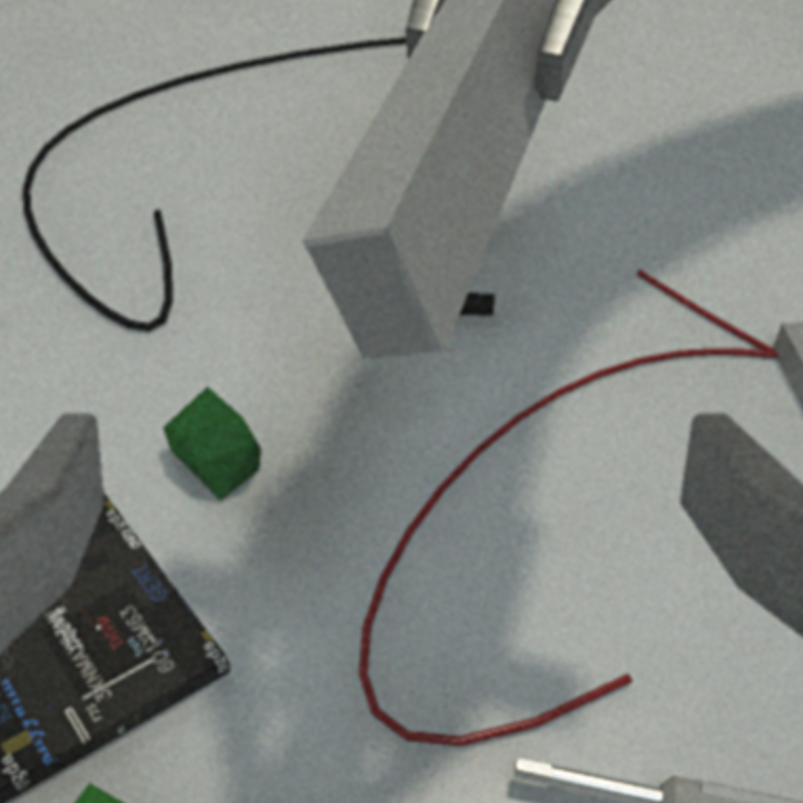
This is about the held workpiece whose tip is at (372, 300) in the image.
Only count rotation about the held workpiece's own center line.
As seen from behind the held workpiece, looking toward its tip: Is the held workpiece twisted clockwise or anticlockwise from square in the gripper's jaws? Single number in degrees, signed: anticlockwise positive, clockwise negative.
-25

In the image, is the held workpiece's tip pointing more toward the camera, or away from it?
Toward

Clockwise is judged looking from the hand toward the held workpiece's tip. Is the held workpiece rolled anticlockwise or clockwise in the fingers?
Clockwise

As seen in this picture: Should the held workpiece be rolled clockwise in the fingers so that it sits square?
Yes

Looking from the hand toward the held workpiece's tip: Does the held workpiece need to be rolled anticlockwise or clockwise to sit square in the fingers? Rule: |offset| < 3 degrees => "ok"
Anticlockwise
